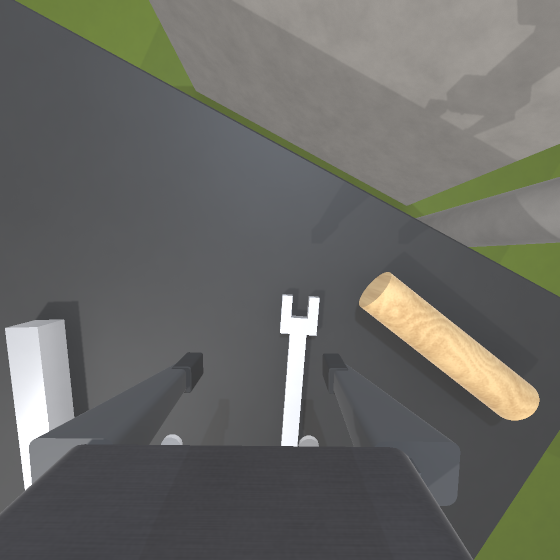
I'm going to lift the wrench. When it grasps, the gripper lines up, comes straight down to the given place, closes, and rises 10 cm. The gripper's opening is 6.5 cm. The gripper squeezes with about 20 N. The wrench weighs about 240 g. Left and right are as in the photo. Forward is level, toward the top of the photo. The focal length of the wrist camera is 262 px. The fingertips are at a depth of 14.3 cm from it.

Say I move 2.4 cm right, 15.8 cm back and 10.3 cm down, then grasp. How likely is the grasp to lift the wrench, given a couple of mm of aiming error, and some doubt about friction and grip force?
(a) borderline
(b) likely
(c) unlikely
a

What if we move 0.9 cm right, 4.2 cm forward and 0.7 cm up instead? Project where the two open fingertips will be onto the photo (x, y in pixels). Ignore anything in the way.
[214, 288] and [343, 289]

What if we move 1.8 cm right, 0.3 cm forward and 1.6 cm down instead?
[241, 347] and [348, 348]

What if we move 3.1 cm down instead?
[216, 344] and [314, 345]

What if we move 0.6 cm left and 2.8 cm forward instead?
[191, 313] and [312, 314]

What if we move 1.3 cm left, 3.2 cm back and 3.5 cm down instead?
[200, 388] and [295, 389]

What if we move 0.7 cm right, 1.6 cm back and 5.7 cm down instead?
[234, 353] and [318, 354]

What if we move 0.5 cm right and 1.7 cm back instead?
[212, 392] and [330, 393]
